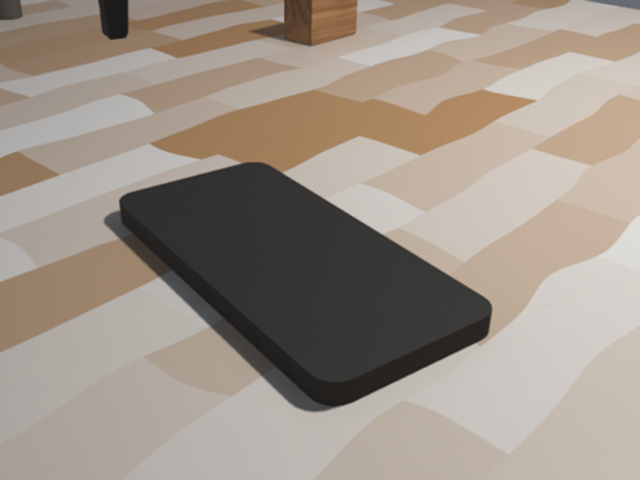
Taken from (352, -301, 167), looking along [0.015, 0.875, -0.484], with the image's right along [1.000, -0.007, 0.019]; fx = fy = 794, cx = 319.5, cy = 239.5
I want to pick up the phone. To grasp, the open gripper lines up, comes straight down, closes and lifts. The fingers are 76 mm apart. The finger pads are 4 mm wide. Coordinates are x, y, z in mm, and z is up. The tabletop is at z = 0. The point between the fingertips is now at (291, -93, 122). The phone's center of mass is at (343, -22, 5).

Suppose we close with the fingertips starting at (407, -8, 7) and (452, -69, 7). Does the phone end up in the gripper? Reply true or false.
false
